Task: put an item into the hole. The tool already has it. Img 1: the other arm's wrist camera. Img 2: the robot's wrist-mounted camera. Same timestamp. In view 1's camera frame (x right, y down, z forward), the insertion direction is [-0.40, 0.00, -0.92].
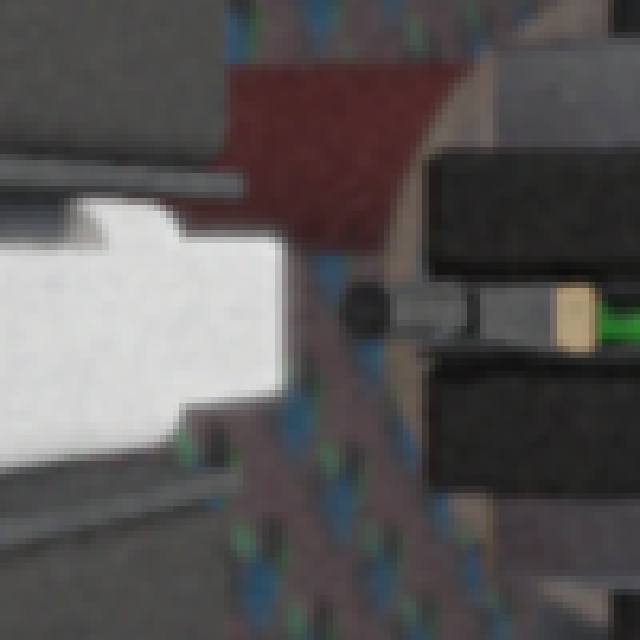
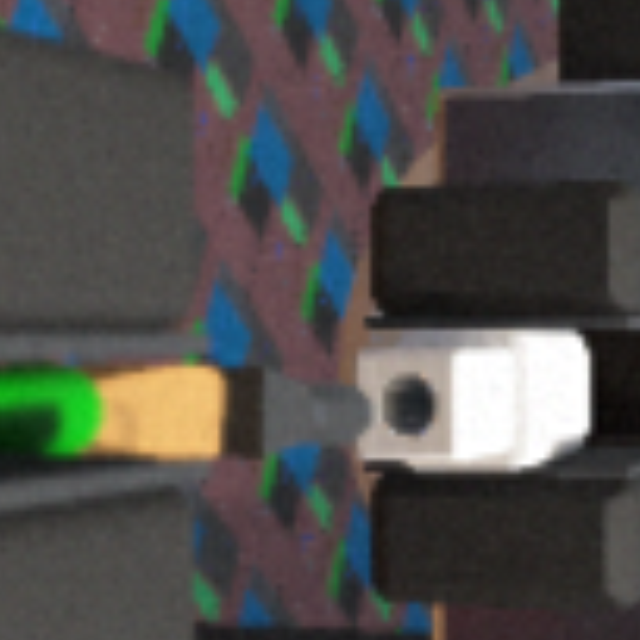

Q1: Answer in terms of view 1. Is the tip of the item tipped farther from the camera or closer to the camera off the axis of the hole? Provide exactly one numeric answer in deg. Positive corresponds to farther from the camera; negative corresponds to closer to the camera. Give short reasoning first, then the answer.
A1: Tip at (366, 310)
50 mm back along its center line: (583, 320)
If it were straight, that would be at (594, 296)
The difference has a component of 13.2 px farther from the camera
At about 12.69 px/mm, that's 13.2 / 12.69 = 1.0 mm
Its tail end leans asin(1.0 / 50) = 1° that way, so its tip points closer to the camera
Answer: -1

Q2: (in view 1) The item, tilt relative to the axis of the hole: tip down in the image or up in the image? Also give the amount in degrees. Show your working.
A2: Tip at (366, 310)
50 mm back along its center line: (583, 320)
If it were straight, that would be at (594, 296)
The difference has a component of 23.4 px down in the image
At about 13.01 px/mm, that's 23.4 / 13.01 = 1.8 mm
Its tail end leans asin(1.8 / 50) = 2° that way, so its tip points up in the image
Answer: Up, 2°

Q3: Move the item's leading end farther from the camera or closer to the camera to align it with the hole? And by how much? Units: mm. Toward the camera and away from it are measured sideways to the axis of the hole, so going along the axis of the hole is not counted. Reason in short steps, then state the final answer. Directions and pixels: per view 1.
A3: View 1: tip at (366, 310), hole at (213, 316)
View 2: tip at (345, 413), hole at (406, 405)
Let g be the gap along the axis, d the offset away from view 1's camera, and s the offset downward in view 1
s ≈ 0.2 mm
In view 1 it looks 8.7 mm out along the axis: 0.41 g - 0.91 d = 8.7
In view 2 it looks 3.6 mm out along the axis: 0.27 g + 0.94 d - 0.18 s = 3.6
Solving: g = 18.2 mm, d = -1.4 mm
Answer: Farther, 1.4 mm
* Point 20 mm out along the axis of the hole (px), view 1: (356, 308)
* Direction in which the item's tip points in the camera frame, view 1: [-0.38, -0.04, -0.92]
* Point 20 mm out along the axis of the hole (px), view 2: (314, 415)
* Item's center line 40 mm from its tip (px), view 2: (54, 411)
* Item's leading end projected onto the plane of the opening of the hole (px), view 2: (425, 403)
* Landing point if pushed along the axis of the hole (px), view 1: (237, 318)
